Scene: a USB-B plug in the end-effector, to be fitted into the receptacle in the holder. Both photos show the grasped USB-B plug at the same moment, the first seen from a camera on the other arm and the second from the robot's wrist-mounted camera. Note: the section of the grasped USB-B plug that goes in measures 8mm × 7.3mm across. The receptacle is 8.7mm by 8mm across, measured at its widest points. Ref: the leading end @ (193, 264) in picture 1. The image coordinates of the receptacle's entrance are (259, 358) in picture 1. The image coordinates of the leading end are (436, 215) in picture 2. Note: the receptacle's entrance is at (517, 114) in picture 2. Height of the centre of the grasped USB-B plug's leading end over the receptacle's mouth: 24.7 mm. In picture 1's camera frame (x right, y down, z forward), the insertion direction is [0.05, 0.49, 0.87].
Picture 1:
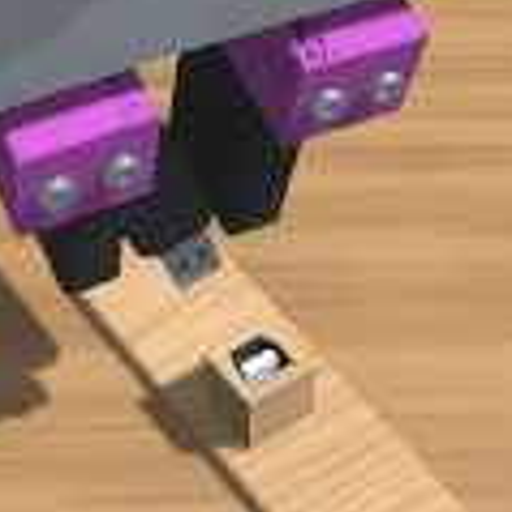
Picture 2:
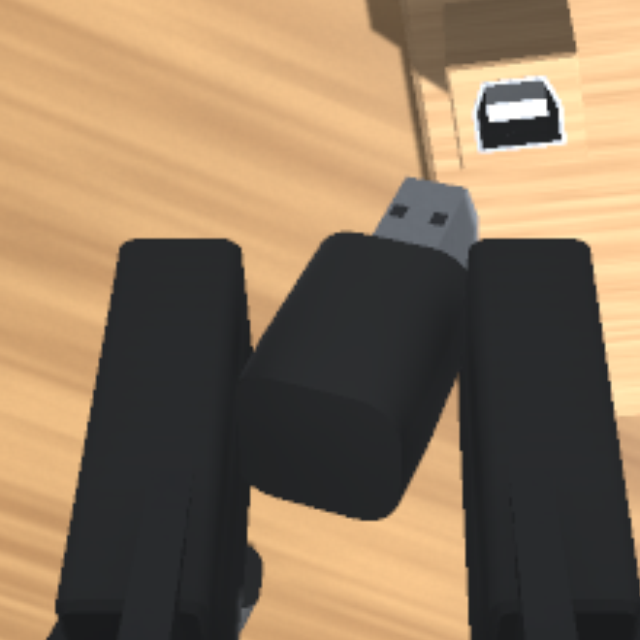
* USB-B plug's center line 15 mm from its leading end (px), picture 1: (161, 209)
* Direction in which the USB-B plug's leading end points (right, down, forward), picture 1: [0.32, 0.40, 0.86]
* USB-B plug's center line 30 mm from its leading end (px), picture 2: (316, 445)
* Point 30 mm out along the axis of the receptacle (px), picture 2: (536, 299)
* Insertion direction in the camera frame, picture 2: [0.04, -0.46, 0.89]
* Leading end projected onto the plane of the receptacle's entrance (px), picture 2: (436, 73)
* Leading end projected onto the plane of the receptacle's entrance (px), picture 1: (199, 357)
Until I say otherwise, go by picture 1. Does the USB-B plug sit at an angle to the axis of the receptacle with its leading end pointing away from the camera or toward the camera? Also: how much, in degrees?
Away, 4 degrees
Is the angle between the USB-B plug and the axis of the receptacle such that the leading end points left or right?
Right
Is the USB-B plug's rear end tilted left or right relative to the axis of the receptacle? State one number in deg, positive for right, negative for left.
-16
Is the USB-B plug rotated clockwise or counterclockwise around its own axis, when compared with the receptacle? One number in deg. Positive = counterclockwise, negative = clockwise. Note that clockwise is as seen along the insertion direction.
-9
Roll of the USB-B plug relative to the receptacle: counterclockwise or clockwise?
Clockwise
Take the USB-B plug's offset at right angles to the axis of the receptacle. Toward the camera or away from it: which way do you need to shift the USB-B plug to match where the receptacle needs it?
Toward
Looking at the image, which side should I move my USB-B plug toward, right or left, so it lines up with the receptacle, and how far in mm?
Right, 10 mm
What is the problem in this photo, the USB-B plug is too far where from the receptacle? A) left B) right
A
